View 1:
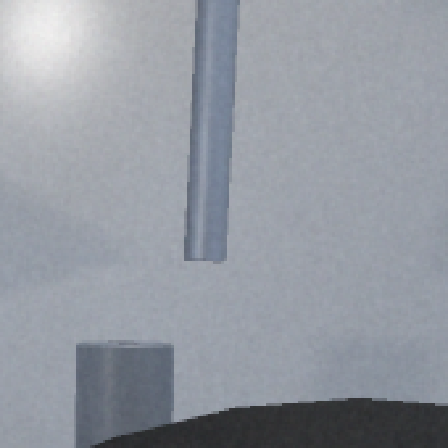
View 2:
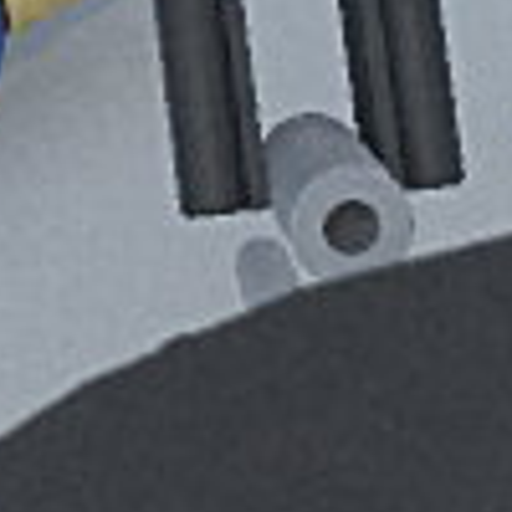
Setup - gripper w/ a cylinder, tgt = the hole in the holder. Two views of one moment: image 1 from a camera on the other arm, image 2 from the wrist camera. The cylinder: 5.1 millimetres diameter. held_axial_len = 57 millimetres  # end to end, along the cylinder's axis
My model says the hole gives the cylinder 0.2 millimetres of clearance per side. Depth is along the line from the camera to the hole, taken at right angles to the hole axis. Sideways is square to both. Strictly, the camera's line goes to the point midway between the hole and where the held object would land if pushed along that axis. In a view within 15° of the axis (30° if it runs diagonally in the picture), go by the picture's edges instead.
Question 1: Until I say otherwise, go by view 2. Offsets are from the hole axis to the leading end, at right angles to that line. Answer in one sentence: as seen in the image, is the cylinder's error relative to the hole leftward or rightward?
Its error is leftward.
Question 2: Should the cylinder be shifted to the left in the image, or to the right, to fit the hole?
It should be shifted to the right.
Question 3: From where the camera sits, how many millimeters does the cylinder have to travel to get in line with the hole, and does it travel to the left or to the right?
9.0 mm, to the right
